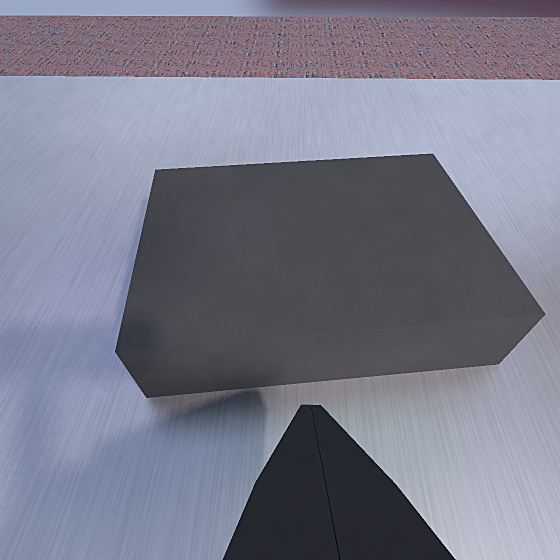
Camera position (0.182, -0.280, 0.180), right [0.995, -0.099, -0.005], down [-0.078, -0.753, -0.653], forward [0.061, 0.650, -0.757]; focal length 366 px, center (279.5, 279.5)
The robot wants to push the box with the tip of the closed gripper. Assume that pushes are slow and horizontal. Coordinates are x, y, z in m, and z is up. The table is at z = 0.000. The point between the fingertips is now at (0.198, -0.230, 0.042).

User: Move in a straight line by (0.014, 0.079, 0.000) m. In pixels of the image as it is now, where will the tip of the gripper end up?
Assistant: (314, 260)

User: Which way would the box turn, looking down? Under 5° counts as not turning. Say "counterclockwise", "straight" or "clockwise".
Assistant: straight

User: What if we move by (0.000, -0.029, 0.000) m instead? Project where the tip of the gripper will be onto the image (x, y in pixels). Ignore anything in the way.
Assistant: (324, 505)
